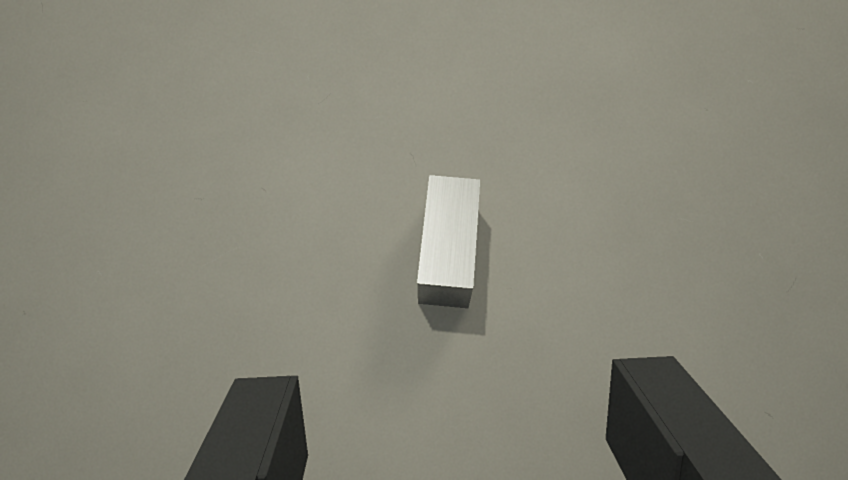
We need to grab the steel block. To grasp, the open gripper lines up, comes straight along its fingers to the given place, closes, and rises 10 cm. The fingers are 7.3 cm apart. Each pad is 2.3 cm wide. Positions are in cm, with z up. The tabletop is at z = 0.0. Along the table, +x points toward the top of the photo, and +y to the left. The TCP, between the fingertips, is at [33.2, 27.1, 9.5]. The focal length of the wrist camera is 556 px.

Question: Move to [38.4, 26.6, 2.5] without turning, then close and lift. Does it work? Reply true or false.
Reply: false
